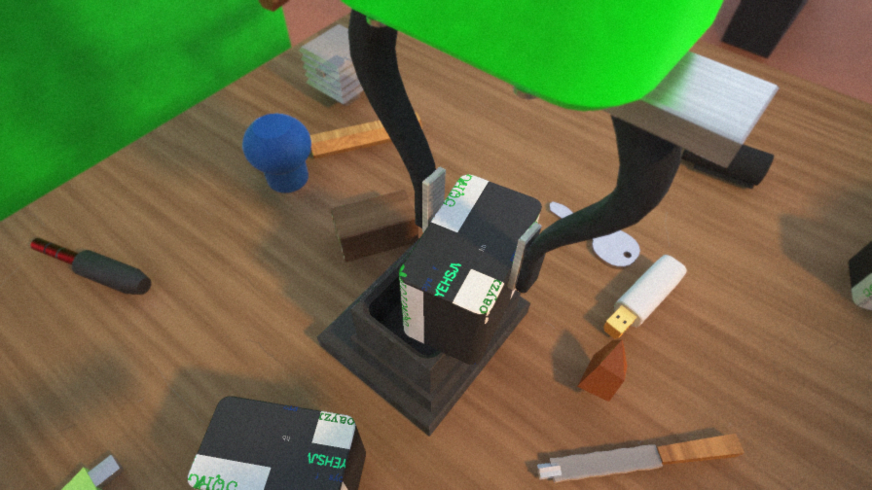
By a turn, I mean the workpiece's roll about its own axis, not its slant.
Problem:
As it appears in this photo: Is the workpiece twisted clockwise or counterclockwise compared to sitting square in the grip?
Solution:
Counterclockwise
